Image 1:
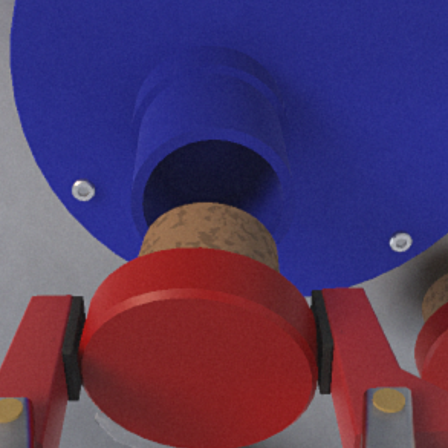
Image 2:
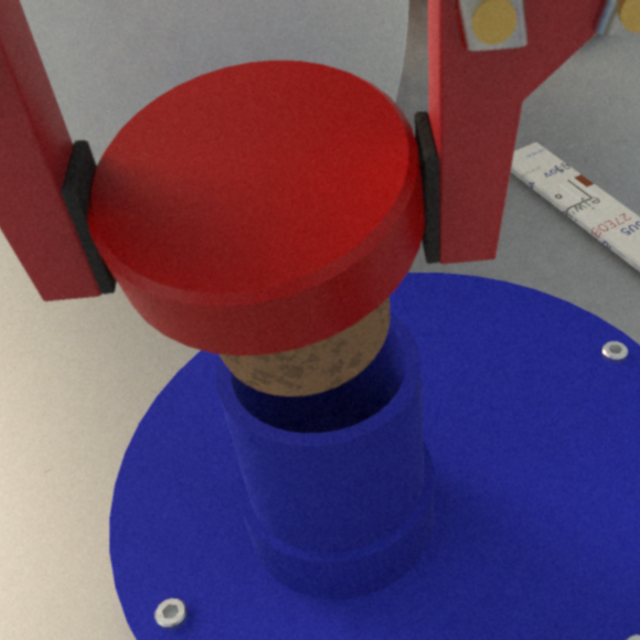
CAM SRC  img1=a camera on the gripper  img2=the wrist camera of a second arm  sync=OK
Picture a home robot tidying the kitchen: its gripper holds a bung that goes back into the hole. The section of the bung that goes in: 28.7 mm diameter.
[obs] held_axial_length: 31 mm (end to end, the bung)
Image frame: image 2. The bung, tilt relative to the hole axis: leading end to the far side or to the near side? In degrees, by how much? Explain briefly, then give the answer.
Leading end at (303, 321)
30 mm back along its center line: (251, 172)
If it were straight, that would be at (273, 143)
The difference has a component of 21.7 px to the near side
At about 4.59 px/mm, that's 21.7 / 4.59 = 4.7 mm
Its tail end leans asin(4.7 / 30) = 9° that way, so its leading end points to the far side
=> Far side, 9°
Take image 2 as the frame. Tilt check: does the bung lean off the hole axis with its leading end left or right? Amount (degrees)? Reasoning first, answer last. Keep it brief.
Leading end at (303, 321)
30 mm back along its center line: (251, 172)
If it were straight, that would be at (273, 143)
The difference has a component of 26.2 px left
At about 8.31 px/mm, that's 26.2 / 8.31 = 3.2 mm
Its tail end leans asin(3.2 / 30) = 6° that way, so its leading end points right
=> Right, 6°
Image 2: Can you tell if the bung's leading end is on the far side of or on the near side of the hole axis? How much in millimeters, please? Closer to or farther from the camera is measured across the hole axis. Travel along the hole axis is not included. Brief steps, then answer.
Image 2: leading end at (303, 321), hole at (319, 365)
Image 1: leading end at (209, 256), hole at (213, 204)
Let g be the gap along the axis, d the offset away from image 2's camera, and s the offset to the right in image 2
s ≈ -1.3 mm
In image 2 it looks 6.9 mm out along the axis: 0.7 g + 0.72 d = 6.9
In image 1 it looks 9.9 mm out along the axis: 0.47 g - 0.88 d - 0.05 s = 9.9
Solving: g = 13.8 mm, d = -3.8 mm
=> Near side, 3.8 mm
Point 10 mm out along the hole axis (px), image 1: (214, 229)
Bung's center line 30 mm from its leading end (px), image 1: (196, 376)
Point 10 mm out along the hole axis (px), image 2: (312, 321)
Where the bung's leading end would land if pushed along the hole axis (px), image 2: (313, 383)
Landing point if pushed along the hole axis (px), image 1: (208, 221)
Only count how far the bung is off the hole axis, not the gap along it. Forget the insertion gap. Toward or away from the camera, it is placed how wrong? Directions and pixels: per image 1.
Too far away from the camera
